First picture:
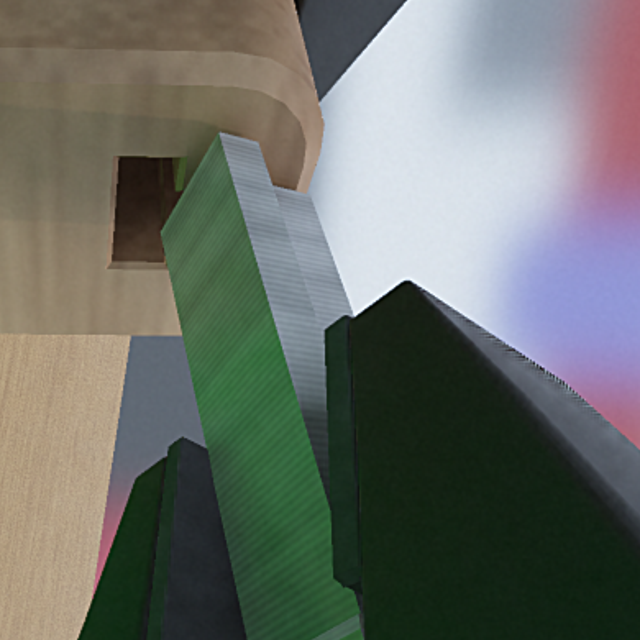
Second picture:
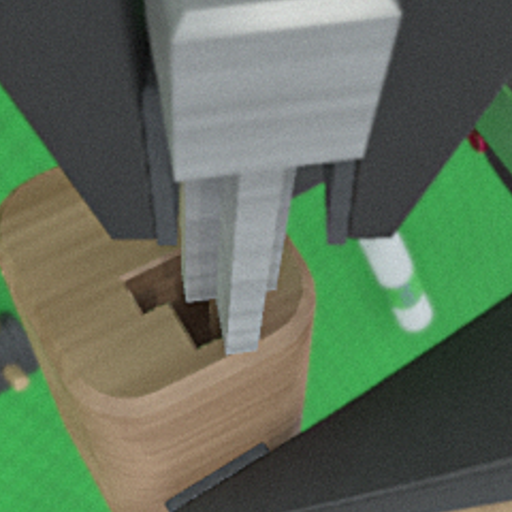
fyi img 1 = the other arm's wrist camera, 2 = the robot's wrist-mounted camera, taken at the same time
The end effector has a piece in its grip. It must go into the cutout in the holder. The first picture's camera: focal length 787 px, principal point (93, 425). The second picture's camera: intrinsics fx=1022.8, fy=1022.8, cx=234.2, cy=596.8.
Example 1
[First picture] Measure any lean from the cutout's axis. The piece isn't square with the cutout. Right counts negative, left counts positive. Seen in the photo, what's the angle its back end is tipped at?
-6°
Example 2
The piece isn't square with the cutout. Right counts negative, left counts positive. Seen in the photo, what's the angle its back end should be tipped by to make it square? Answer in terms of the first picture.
6°
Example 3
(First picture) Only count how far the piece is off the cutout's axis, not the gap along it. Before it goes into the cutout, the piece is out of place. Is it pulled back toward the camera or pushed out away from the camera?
Pulled back
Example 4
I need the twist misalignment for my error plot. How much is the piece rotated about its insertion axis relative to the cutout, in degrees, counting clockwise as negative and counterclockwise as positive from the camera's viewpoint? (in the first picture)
-19°
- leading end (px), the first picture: (244, 198)
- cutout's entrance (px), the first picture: (184, 218)
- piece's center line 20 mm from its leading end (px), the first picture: (311, 420)
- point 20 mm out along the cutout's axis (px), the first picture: (205, 434)
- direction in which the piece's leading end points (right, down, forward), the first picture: [-0.11, -0.85, 0.52]
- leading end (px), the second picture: (234, 310)
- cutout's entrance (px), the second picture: (192, 296)
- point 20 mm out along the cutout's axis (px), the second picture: (180, 173)
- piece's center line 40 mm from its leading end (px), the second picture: (257, 41)
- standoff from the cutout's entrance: 1 mm
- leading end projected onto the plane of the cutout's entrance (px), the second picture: (234, 314)
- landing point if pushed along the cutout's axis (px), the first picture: (243, 190)
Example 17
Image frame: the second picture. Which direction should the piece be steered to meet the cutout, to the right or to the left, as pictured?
It should be steered to the left.
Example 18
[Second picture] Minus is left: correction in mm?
-4 mm
